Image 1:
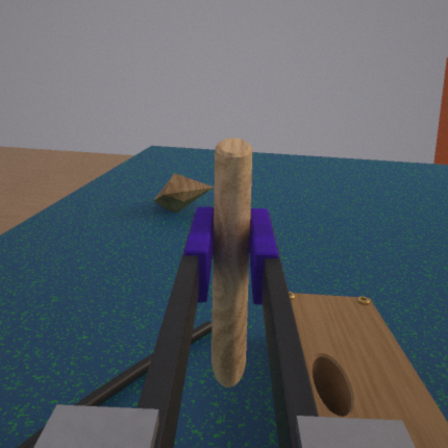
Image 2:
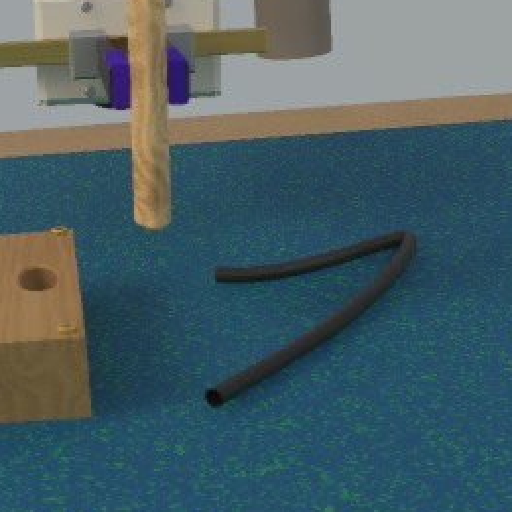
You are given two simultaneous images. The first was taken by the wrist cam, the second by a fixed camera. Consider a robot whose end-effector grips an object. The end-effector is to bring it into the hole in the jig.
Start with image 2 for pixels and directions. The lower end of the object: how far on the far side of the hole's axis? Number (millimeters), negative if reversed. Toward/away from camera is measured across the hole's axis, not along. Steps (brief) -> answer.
Image 2: tip at (153, 221), hole at (38, 277)
Image 1: tip at (228, 357), hole at (330, 381)
Let g be the gap along the axis, d the offset away from image 2's camera, and s the offset to the right in image 2
s ≈ 42.4 mm
In image 2 it looks 16.7 mm out along the axis: 0.96 g + 0.28 d - 0.01 s = 16.7
In image 1 it looks -1.6 mm out along the axis: 0.8 g - 0.58 d - 0.17 s = -1.6
Solving: g = 14.7 mm, d = 10.6 mm
Final answer: +10.6

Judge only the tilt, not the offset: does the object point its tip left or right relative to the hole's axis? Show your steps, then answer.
Tip at (153, 221)
50 mm back along its center line: (148, 83)
If it were straight, that would be at (144, 84)
The difference has a component of 4.4 px right
At about 2.87 px/mm, that's 4.4 / 2.87 = 1.5 mm
Its upper end leans asin(1.5 / 50) = 2° that way, so its tip points left
Final answer: Left

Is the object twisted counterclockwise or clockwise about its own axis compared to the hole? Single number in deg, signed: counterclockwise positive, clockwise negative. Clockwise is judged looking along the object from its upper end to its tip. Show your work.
Across its tip, its midline runs from (138, 222) to (167, 220)
Matched to the hole, that would run from (138, 222) to (167, 220)
So it's rolled about 0°
Final answer: 0

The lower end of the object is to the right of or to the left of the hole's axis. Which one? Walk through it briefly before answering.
Tip at (153, 221), hole at (38, 277)
Gap along the axis ≈ 14.7 mm
Pushed straight in, it lands at (155, 260)
Its miss has a component of 118.0 px right
Scale that way ≈ 2.79 px/mm
Offset = 118.0 / 2.79 = 42.3 mm
Final answer: Right

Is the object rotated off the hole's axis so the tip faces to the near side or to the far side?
Near side
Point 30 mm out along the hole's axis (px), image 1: (337, 313)
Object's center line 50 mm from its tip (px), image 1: (231, 233)
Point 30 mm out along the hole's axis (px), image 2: (31, 196)
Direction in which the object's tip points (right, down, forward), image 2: [0.06, 0.97, 0.24]
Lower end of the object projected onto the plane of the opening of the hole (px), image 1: (226, 392)
